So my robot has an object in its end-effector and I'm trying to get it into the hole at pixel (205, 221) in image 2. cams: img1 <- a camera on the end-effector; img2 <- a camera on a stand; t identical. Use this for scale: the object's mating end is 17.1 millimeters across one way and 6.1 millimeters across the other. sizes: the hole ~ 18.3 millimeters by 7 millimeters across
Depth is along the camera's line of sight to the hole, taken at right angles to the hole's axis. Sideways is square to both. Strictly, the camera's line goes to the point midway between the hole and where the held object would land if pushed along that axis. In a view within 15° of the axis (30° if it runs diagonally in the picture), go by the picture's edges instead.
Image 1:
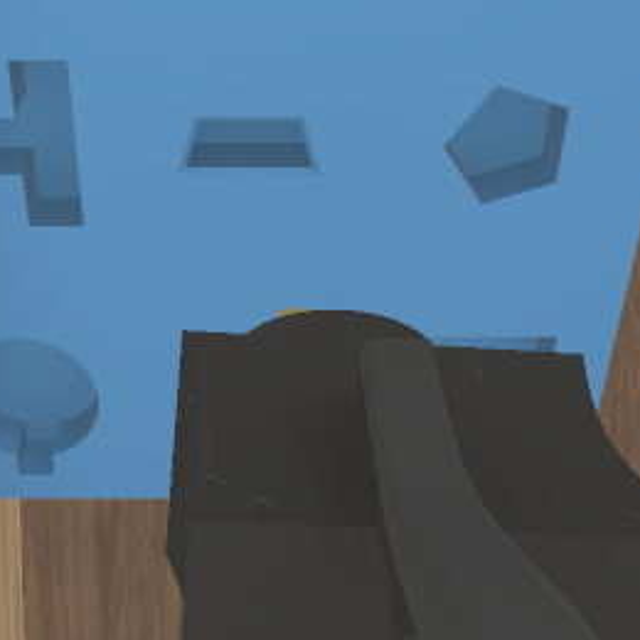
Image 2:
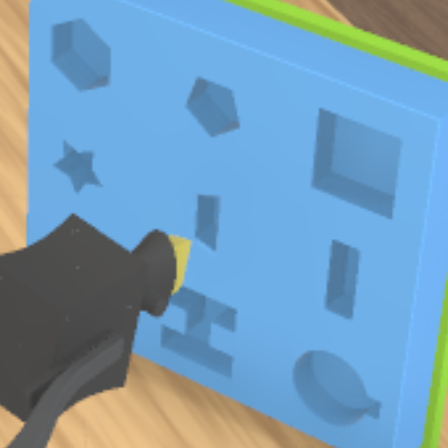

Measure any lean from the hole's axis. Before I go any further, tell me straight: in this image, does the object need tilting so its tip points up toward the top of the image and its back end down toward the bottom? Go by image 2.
Yes

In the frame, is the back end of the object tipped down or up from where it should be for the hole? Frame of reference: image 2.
up

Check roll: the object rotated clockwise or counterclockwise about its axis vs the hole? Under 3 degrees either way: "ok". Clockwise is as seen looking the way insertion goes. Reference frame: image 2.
clockwise

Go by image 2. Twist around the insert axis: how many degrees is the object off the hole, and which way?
6°, clockwise

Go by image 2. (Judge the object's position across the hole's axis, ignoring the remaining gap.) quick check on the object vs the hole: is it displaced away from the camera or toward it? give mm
toward the camera, 15.0 mm

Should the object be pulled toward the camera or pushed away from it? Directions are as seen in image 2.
pushed
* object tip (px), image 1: x=326, y=328
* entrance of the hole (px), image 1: x=249, y=146
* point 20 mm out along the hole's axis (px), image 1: x=249, y=209
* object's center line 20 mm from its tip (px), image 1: x=349, y=404
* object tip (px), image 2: x=180, y=257
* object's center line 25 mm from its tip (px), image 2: x=115, y=291
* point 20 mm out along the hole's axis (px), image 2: x=163, y=254
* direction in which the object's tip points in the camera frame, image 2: [0.73, -0.39, 0.56]
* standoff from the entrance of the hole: 29.7 mm
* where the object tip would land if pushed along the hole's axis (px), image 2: x=243, y=207
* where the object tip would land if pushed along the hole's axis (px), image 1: x=314, y=222

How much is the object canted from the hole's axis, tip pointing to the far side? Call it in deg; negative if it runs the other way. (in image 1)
6

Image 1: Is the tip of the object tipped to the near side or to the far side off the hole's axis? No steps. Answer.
far side

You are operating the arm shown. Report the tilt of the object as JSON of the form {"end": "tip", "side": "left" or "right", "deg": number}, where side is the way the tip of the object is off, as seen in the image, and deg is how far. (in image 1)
{"end": "tip", "side": "left", "deg": 4}

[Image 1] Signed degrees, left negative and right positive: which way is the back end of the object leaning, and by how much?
+4°
